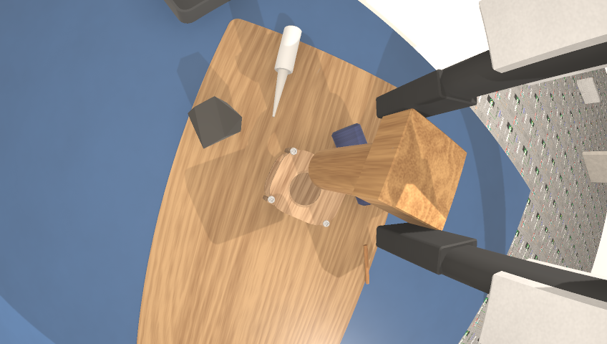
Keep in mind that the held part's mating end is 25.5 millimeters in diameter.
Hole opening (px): [305, 189]
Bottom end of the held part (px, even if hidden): [326, 169]
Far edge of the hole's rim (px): [321, 191]
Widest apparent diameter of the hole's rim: 33 px
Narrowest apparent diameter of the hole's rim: 31 px
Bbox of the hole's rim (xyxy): [289, 172, 321, 205]
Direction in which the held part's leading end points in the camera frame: [-0.32, -0.02, 0.95]
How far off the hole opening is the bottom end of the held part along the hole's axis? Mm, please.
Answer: Unclear at this size: probably 41 to 64 mm. A closer look would help.
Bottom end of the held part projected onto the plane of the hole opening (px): [305, 168]
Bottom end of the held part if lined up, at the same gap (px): [327, 195]
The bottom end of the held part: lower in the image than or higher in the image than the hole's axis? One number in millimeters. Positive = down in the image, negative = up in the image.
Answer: -16
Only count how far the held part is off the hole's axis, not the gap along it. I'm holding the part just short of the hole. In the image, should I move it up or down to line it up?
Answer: down
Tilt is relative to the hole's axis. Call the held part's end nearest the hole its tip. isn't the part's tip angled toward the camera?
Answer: yes
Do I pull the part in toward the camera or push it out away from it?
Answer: Push it out away from the camera, 4 mm.
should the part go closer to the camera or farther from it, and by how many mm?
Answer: farther from the camera, 4 mm
